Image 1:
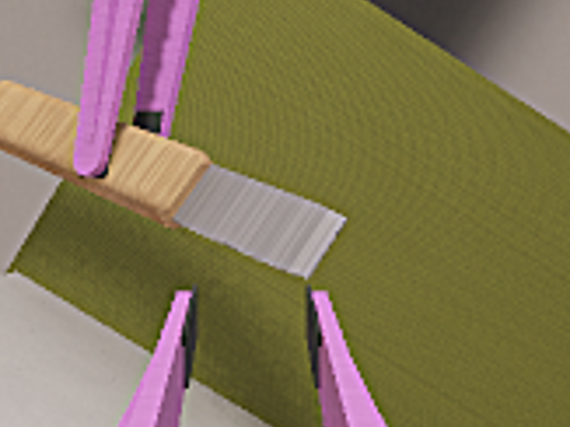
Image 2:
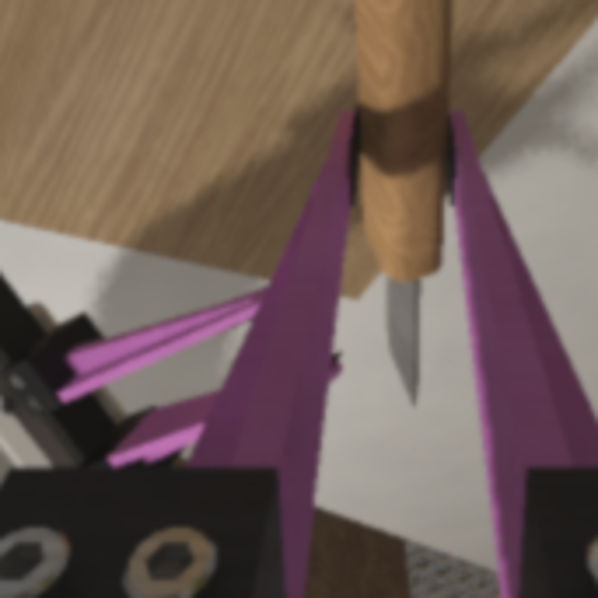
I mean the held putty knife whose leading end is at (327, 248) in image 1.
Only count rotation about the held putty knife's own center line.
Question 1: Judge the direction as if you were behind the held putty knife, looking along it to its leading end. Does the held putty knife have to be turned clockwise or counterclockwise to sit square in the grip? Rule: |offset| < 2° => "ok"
Clockwise
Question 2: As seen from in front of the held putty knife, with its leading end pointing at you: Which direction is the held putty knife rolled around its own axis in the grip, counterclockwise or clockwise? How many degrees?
20° clockwise
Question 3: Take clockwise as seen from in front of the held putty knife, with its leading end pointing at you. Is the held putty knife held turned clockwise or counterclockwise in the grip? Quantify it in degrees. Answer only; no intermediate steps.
20° clockwise
